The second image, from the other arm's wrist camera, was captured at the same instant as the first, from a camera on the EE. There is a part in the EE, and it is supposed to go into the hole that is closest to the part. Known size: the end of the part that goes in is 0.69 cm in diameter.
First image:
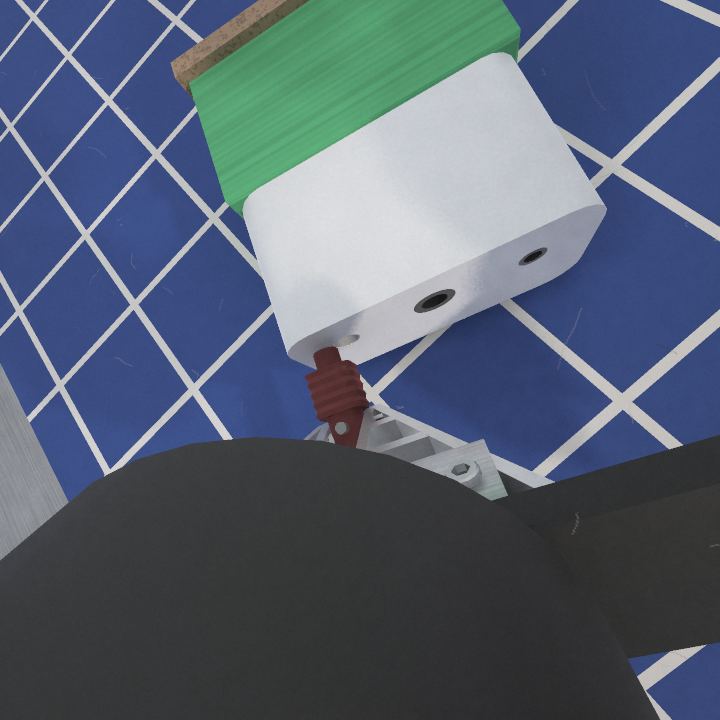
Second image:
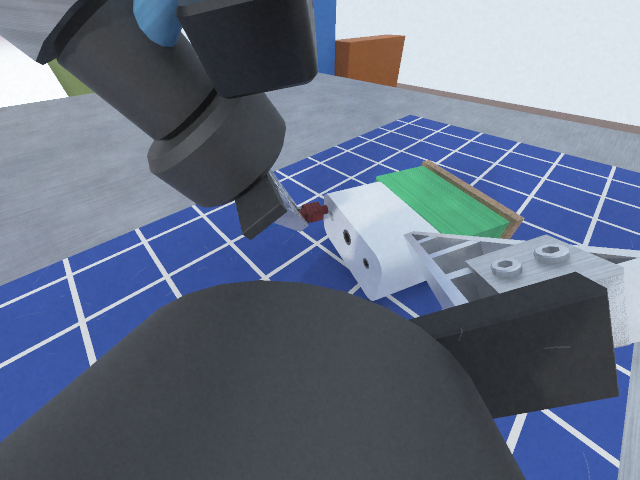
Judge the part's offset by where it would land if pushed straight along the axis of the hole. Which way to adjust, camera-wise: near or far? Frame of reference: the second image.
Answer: Near.
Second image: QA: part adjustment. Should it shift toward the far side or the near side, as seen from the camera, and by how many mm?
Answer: Near side, 2.7 mm
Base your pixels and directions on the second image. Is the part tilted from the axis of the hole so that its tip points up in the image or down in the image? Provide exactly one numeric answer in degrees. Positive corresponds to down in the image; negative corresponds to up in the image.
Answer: +1.3
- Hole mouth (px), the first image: (346, 341)
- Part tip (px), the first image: (325, 352)
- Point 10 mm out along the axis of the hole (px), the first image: (358, 374)
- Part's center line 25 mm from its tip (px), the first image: (353, 442)
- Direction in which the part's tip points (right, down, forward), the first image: [-0.30, -0.92, 0.26]
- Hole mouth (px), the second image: (331, 216)
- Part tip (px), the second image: (326, 209)
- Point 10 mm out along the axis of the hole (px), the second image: (319, 219)
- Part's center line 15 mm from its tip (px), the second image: (307, 213)
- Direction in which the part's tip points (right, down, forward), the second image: [0.94, -0.25, 0.25]
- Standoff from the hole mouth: 1.3 mm
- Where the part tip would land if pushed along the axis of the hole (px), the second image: (328, 208)
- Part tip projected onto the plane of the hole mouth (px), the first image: (323, 347)
